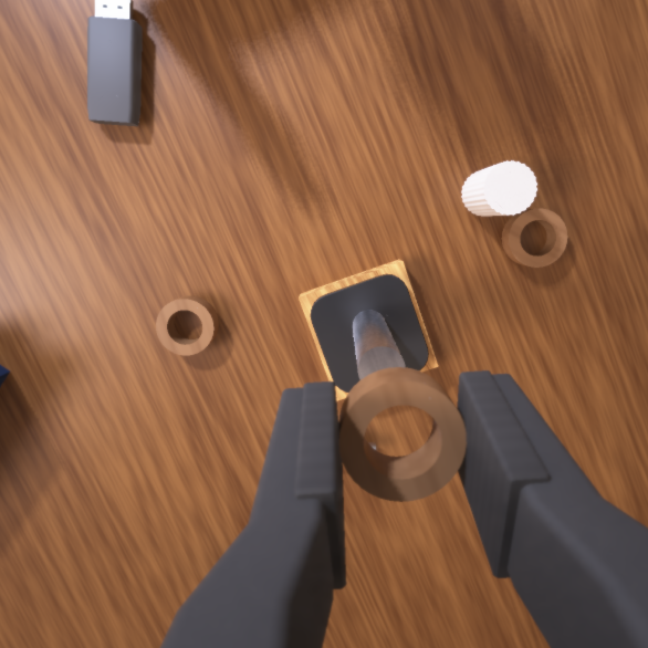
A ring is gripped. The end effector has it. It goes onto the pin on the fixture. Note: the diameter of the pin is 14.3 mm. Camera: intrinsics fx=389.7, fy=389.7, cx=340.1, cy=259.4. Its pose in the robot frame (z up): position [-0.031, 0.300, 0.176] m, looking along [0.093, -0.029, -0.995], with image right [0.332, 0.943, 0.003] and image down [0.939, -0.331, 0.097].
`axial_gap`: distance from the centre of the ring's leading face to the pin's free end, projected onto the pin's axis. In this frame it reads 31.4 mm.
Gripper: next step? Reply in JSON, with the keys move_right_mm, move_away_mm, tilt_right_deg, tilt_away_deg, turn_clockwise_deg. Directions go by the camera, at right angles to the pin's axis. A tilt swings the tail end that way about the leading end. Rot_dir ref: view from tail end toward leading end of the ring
{"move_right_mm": 0.0, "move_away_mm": 0.2, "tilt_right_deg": 0, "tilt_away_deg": 0, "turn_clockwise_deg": 0}
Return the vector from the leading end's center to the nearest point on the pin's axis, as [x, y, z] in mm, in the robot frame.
[0.2, 0.0, 0.0]
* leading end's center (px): (397, 422)
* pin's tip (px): (381, 369)
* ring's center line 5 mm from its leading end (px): (400, 435)
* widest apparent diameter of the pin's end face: 48 px
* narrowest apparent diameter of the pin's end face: 46 px
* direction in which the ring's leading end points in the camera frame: [0.00, -0.11, 0.99]
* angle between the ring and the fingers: 17 degrees
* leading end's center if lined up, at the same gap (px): (397, 423)
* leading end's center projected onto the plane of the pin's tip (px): (381, 369)
